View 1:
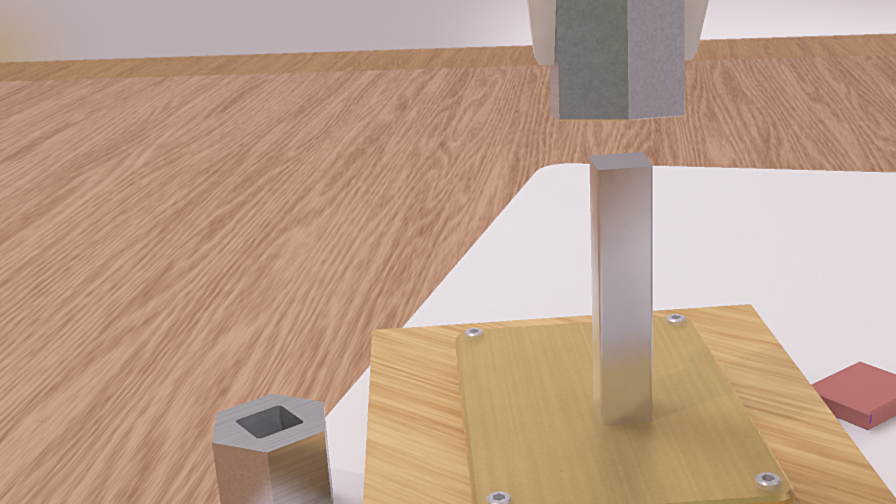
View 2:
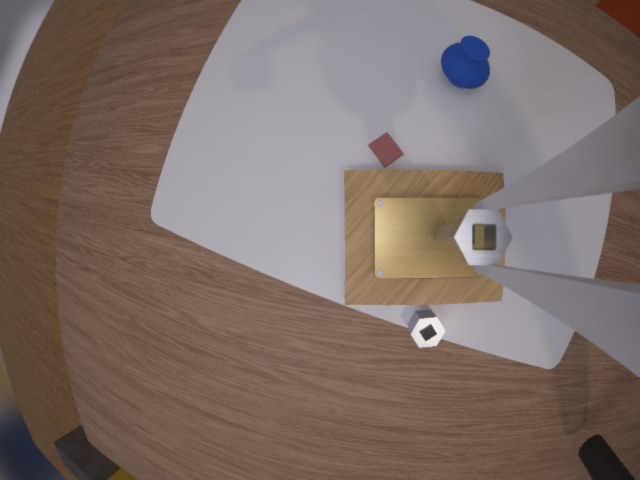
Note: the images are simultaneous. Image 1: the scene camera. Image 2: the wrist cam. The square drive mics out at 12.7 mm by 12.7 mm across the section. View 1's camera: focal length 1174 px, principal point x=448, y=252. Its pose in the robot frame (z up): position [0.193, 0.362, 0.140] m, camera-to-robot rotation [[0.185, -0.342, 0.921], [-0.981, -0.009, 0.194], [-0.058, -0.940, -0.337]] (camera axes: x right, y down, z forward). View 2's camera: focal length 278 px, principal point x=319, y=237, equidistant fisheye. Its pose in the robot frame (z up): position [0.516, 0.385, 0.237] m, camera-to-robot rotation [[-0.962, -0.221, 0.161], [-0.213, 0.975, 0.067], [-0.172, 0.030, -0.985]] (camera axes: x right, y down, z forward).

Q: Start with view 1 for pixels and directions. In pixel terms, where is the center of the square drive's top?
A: x=620, y=160
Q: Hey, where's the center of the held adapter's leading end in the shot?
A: x=615, y=116
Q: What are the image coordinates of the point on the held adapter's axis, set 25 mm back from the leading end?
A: x=614, y=3
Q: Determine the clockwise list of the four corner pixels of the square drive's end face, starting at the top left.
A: x=588, y=155, x=642, y=151, x=653, y=166, x=597, y=170
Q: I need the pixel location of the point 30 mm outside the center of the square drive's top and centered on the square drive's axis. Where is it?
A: x=619, y=29
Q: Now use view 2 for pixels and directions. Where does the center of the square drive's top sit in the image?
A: x=466, y=234
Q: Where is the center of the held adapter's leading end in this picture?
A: x=473, y=236
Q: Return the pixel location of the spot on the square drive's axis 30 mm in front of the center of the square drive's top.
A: x=484, y=235
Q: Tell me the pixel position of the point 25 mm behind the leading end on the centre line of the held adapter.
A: x=483, y=237
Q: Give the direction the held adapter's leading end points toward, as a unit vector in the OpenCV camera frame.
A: [0.34, 0.00, 0.94]
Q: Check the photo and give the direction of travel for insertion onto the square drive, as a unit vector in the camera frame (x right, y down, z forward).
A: [0.17, -0.03, 0.98]
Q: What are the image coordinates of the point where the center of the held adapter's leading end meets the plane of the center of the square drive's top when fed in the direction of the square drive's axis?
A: x=467, y=236
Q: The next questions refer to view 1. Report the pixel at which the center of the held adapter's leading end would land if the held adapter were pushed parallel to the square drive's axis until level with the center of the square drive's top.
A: x=616, y=162
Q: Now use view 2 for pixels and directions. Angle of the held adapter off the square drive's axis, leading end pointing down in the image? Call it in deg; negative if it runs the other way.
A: +1
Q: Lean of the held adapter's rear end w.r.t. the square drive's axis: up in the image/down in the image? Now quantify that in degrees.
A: Up, 1 deg
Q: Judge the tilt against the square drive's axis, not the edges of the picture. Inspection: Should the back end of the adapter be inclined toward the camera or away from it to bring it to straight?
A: The back end should be inclined 10° away from the camera.
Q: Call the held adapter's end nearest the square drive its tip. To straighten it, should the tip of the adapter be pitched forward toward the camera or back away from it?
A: The tip should be pitched forward toward the camera.
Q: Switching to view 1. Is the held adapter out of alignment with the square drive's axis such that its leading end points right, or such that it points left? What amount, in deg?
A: 0 deg
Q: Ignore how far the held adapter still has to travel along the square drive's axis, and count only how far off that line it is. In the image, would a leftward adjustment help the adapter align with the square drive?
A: No
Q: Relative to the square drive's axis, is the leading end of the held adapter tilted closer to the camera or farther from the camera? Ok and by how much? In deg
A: Closer, 10 deg
